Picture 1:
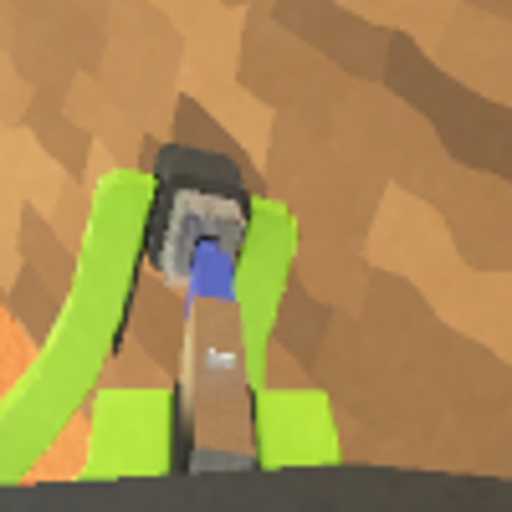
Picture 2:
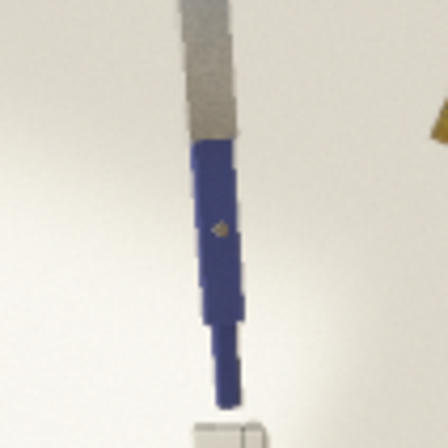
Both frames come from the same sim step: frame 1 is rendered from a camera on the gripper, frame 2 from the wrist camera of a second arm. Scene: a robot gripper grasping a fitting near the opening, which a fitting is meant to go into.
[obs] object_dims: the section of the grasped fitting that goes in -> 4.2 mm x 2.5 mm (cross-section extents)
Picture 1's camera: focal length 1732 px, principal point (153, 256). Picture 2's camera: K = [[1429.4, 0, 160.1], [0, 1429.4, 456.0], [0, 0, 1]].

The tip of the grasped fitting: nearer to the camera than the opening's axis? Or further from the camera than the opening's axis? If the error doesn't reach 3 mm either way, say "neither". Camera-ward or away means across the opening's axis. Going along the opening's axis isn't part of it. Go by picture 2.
neither
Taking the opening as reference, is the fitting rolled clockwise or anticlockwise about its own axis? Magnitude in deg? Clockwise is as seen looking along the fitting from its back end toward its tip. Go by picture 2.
Unclear from this view: probably between 18° clockwise and 16° anticlockwise. A closer look or another angle would help.
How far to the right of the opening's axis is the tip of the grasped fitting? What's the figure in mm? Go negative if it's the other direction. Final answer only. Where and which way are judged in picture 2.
0
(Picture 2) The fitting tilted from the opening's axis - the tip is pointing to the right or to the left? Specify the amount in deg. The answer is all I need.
4° right
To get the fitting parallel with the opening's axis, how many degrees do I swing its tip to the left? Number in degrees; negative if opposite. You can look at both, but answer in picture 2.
4
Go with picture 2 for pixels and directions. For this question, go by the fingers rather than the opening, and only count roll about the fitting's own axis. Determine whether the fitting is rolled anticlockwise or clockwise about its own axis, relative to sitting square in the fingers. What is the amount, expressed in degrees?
Hard to tell from this view: probably between 16° clockwise and 18° anticlockwise. A closer look or another angle would help.
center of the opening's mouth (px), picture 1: (205, 254)
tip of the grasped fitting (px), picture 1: (207, 259)
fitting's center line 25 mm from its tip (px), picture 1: (210, 329)
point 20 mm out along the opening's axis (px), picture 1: (220, 310)
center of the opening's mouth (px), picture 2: (229, 426)
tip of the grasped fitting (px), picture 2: (229, 407)
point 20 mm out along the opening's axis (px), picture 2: (229, 226)
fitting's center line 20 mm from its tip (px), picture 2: (215, 206)
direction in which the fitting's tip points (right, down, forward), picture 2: [0.08, 0.99, 0.13]
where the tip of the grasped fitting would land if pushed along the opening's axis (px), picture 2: (229, 426)
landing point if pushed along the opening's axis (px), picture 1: (205, 254)
